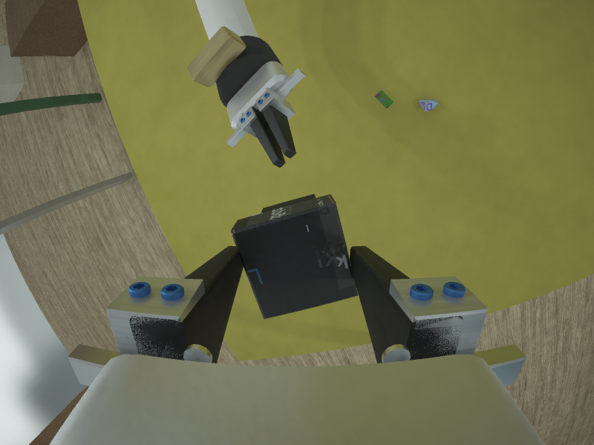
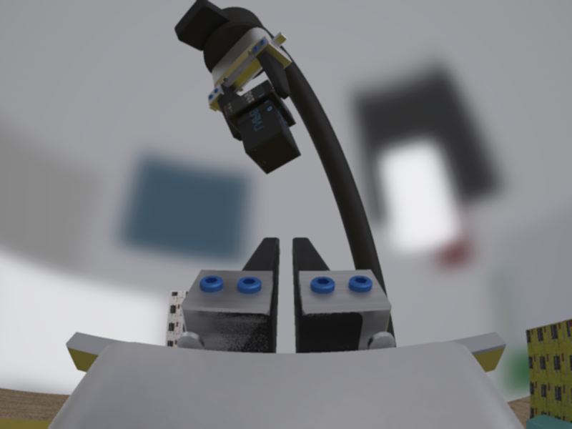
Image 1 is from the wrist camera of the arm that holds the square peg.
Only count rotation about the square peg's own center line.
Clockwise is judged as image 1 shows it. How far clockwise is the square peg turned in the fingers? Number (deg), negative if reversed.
-16

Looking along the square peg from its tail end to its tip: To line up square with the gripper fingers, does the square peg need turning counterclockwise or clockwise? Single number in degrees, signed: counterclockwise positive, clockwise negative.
-16

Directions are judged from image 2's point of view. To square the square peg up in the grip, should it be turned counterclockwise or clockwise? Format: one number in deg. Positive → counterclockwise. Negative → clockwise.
16
